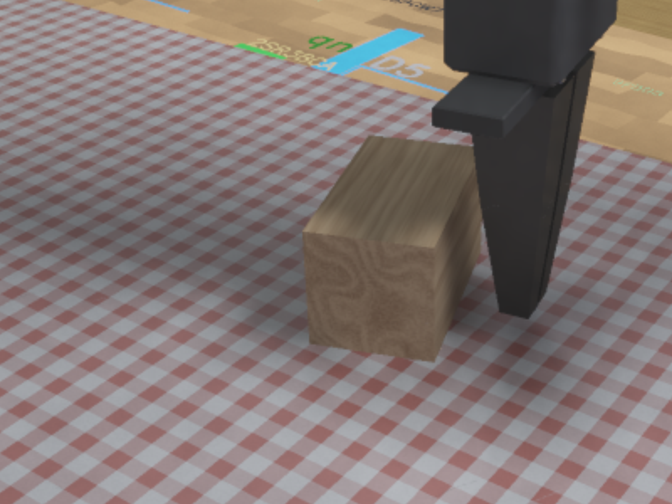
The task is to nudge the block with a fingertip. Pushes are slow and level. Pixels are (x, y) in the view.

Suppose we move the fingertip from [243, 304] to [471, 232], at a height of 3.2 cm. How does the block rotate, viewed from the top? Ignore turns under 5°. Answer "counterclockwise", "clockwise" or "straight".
counterclockwise

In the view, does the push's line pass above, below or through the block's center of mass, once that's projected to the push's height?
Below it

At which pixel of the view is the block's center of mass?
[399, 241]

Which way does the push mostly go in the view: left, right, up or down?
right
